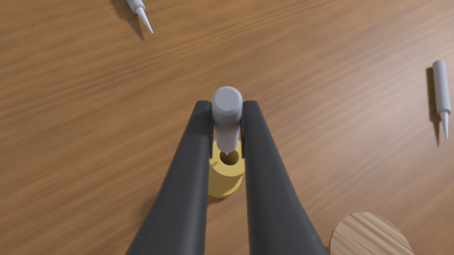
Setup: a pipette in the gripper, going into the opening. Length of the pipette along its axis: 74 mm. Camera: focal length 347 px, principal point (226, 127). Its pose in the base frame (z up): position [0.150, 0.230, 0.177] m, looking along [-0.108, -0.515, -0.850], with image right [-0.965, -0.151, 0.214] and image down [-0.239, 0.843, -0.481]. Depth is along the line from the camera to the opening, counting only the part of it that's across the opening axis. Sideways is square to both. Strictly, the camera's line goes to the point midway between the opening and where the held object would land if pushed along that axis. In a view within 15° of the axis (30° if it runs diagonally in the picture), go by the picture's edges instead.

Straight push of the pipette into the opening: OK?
Not yet. Tilt the pipette's top 5.4° to the right and 17.0° further from the camera, pivoting on its lower end. Then slide it straight in.

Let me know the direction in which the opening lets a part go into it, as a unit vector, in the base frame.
[0.00, 0.00, -1.00]

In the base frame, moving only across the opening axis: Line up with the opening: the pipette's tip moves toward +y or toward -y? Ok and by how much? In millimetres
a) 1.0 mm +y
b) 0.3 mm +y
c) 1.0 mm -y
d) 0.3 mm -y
c

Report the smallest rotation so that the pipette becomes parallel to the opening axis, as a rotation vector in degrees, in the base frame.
[15, -10, 0]

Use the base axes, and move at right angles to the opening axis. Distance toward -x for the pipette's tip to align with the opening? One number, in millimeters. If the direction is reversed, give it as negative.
1.8

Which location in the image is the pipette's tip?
(227, 154)

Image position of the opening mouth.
(229, 156)

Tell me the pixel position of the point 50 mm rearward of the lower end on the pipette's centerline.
(227, 124)

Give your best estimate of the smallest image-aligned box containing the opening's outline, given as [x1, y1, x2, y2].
[219, 147, 238, 165]

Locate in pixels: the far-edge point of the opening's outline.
(233, 148)

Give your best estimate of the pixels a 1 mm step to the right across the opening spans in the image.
2.0

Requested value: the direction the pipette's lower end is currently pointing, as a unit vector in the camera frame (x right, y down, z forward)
[0.00, 0.29, 0.96]

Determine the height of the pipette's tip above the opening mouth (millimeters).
3.6 mm
